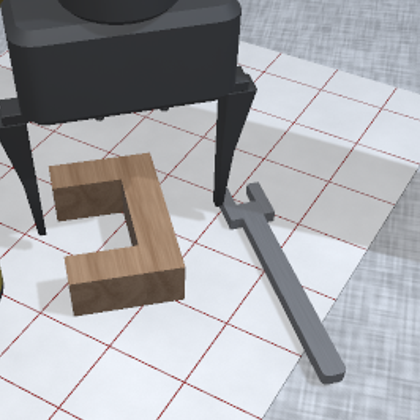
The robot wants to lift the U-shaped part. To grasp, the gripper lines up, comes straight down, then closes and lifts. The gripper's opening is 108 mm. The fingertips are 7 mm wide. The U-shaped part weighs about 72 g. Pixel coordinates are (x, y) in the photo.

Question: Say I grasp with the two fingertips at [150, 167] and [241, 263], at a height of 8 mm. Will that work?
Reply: No
